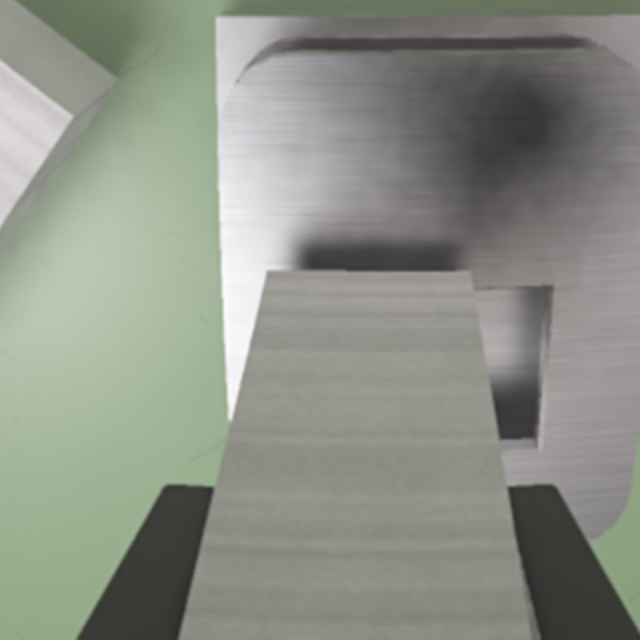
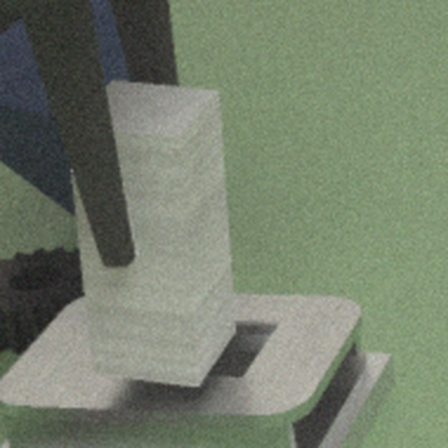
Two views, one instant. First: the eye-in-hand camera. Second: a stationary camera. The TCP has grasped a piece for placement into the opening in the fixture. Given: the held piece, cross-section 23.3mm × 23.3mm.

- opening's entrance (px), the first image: (449, 377)
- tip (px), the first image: (368, 355)
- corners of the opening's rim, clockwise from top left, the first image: (353, 293), (549, 288), (538, 450), (354, 456)
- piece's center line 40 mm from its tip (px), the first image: (360, 596)
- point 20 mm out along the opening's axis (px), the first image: (465, 462)
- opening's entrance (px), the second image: (208, 346)
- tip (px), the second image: (165, 352)
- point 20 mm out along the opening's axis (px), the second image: (194, 264)
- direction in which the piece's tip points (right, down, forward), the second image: [0.00, 0.88, 0.47]
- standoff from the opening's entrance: 4.1 mm
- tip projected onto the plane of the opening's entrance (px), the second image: (168, 369)
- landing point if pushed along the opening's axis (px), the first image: (368, 341)
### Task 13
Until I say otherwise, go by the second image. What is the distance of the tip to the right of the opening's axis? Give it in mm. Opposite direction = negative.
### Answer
-9.2
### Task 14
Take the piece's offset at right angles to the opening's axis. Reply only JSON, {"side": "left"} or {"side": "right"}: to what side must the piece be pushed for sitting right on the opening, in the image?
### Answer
{"side": "right"}
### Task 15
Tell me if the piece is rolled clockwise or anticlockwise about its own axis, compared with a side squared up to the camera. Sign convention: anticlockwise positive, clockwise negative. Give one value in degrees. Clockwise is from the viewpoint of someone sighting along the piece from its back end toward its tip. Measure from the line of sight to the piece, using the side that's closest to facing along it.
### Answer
-24
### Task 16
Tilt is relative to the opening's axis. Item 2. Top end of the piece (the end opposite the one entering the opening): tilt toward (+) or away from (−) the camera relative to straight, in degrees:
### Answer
4°
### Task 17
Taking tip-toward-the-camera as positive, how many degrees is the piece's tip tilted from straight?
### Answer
-4 degrees
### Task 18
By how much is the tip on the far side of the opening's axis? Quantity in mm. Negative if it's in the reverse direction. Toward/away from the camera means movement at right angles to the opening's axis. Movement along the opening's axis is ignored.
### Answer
-6.9
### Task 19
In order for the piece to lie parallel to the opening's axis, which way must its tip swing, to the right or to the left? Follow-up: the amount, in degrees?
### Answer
right, 5°
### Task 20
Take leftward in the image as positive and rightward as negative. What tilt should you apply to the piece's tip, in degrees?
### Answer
-5°
